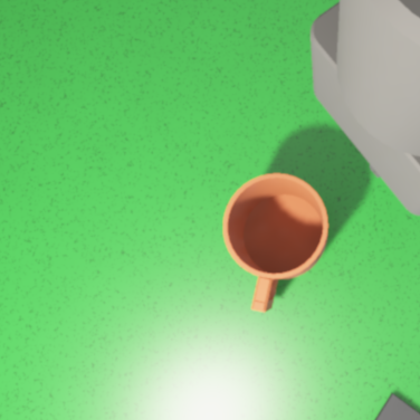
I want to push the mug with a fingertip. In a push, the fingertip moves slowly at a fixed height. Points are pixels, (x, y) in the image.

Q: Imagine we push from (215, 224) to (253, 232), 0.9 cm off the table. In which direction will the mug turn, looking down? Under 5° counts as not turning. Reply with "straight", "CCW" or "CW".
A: straight

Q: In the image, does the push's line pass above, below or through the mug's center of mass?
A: Through it

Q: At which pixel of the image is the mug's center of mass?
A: (279, 237)

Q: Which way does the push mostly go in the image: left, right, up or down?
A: right
